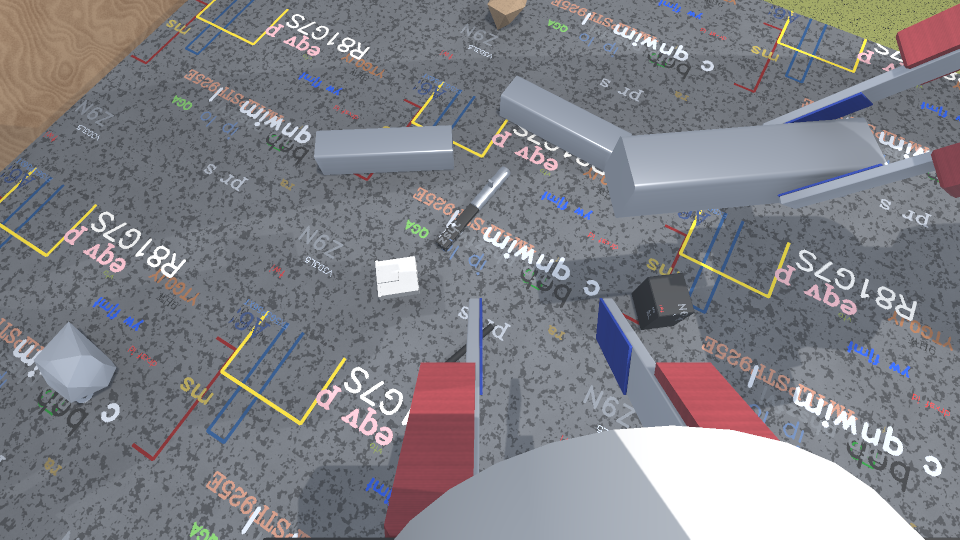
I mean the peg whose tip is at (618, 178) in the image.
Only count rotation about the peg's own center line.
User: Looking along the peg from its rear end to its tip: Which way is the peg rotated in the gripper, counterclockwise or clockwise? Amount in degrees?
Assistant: Clockwise, 9.5 degrees
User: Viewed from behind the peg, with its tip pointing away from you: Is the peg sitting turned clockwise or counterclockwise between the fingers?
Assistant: Clockwise
